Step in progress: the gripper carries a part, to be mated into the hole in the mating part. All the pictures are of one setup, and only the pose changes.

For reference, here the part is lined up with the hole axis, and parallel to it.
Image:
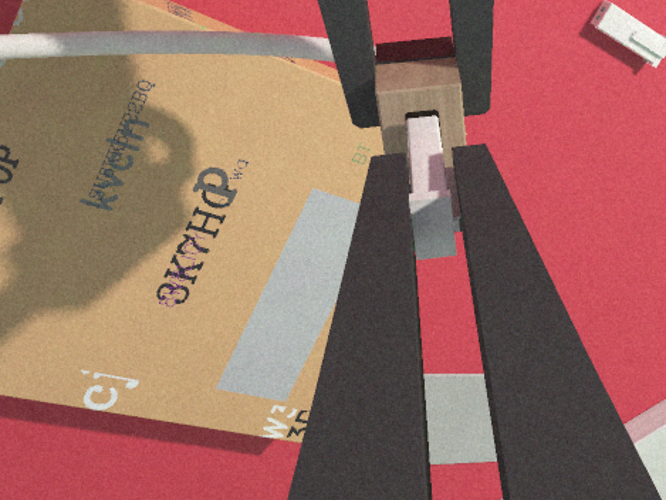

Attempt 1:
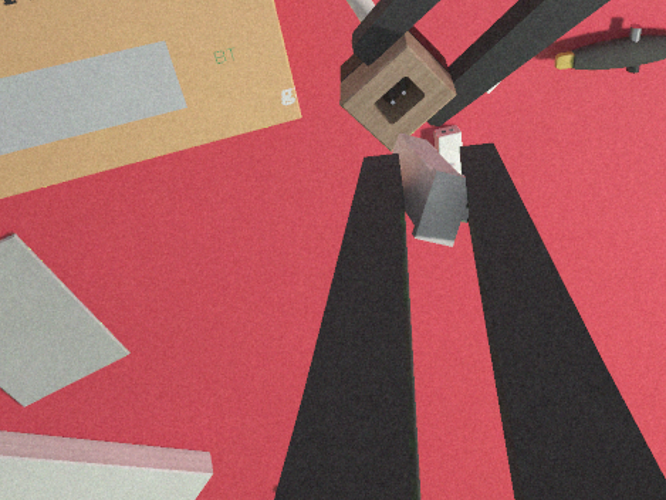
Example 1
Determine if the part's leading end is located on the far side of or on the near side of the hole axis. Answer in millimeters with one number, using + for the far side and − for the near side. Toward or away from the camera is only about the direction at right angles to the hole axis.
1
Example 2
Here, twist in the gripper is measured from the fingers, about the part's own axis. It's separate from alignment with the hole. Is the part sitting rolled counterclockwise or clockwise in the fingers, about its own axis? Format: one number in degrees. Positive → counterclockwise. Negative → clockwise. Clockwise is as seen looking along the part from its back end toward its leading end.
-25
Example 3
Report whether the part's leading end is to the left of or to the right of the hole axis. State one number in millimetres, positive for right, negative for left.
0
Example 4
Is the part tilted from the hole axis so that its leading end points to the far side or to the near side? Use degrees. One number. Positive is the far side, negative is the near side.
10
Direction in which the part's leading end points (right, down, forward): [-0.31, -0.23, 0.92]

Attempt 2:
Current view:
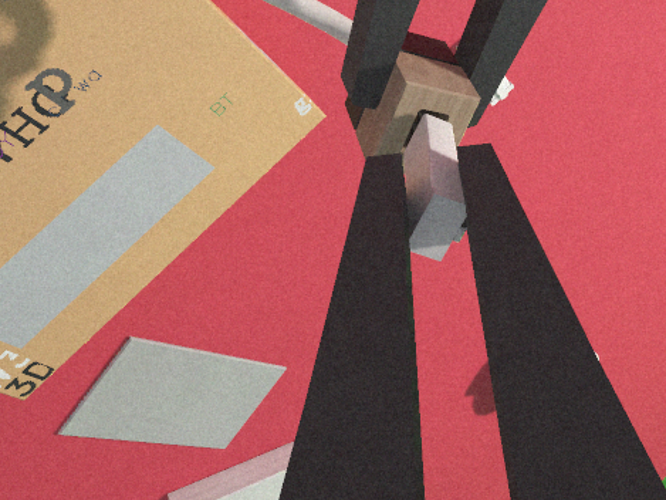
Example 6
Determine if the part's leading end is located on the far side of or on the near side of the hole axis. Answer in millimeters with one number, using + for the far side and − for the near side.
0
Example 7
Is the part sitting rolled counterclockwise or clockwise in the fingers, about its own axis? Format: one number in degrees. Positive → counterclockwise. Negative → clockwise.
-31
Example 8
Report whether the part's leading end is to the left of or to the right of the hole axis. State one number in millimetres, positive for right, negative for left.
0
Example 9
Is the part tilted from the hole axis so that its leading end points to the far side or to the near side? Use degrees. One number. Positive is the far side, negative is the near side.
10
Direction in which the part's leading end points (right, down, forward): [-0.13, -0.47, 0.87]

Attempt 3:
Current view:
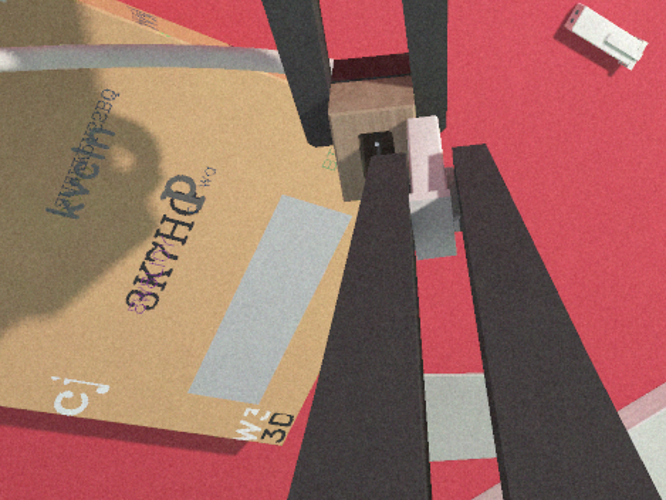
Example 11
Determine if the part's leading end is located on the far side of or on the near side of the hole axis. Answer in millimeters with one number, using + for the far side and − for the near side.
-3
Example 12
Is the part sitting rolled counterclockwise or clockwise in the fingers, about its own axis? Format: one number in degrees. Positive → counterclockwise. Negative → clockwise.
0
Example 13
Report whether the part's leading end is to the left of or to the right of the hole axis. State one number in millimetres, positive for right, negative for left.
8
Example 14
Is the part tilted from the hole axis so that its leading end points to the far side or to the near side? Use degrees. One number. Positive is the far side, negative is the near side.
1
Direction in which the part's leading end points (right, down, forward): [-0.13, -0.47, 0.87]

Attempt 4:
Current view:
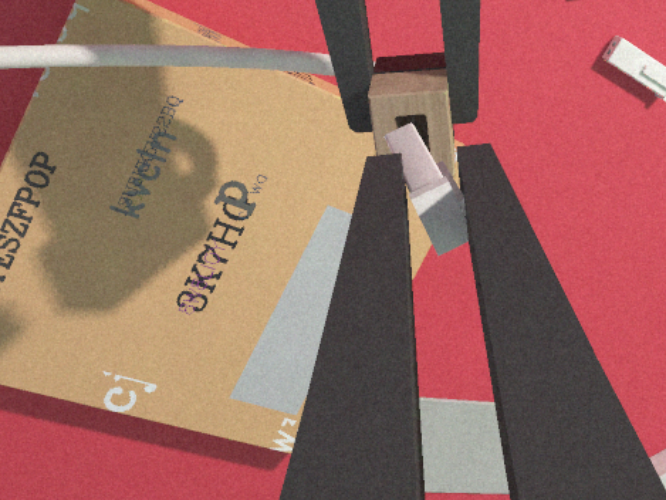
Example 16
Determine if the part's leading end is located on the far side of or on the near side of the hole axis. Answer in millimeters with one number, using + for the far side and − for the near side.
-3
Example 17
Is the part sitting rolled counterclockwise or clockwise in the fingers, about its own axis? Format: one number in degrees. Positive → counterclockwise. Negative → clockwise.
17
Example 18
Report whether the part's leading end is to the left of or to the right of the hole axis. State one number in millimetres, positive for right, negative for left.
-1
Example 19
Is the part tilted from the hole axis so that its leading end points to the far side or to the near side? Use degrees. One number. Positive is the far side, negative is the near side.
4
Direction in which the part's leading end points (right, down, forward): [-0.29, -0.36, 0.89]

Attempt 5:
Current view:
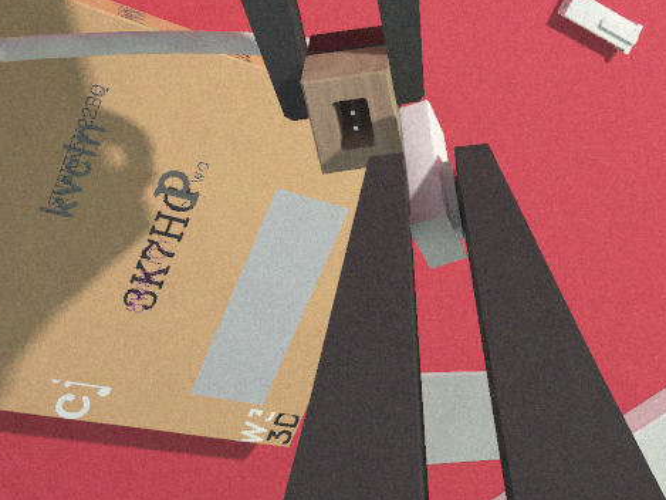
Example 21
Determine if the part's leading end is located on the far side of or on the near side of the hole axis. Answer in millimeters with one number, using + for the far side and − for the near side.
-1
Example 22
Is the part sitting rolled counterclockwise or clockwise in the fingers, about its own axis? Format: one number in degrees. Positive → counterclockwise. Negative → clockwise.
14
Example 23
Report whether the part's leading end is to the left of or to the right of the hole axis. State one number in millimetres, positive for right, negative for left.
12
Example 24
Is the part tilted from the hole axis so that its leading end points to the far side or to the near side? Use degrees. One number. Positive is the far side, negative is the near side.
-14
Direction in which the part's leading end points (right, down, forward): [-0.16, -0.66, 0.73]

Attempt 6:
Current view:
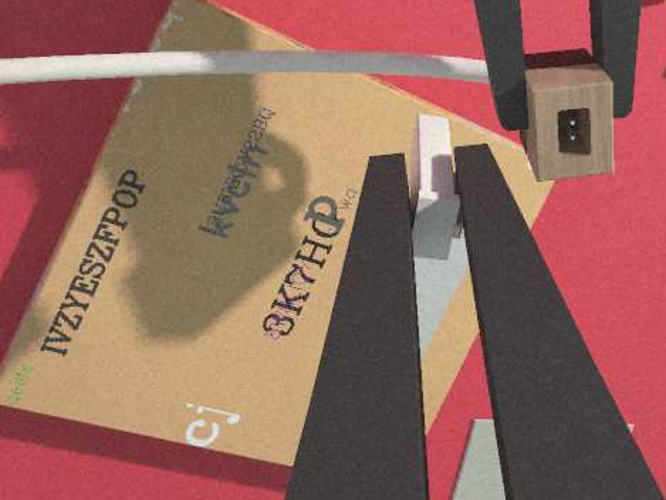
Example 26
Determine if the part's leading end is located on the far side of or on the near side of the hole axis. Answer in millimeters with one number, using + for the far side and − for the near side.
-10
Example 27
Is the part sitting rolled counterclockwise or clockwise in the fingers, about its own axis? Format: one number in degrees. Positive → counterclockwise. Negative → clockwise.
-15
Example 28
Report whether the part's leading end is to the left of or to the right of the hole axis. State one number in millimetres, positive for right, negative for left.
-25
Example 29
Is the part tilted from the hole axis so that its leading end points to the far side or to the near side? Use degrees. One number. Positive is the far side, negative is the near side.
-7
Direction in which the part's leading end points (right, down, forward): [-0.10, -0.49, 0.87]

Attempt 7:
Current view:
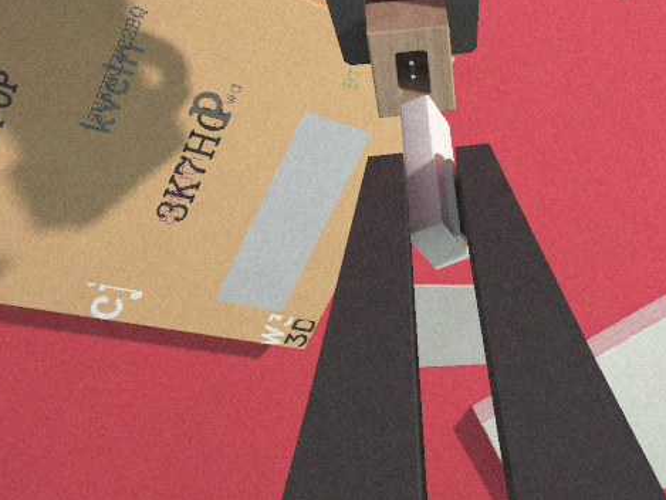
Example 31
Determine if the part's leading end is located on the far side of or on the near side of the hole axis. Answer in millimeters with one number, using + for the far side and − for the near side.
1
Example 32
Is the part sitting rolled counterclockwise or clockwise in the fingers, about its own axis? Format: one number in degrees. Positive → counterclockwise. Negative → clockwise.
21
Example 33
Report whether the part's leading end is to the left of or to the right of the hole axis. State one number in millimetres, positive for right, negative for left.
1
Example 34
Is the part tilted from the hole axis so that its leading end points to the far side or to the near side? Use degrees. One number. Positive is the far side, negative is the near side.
-12
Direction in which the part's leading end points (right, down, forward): [-0.14, -0.73, 0.67]
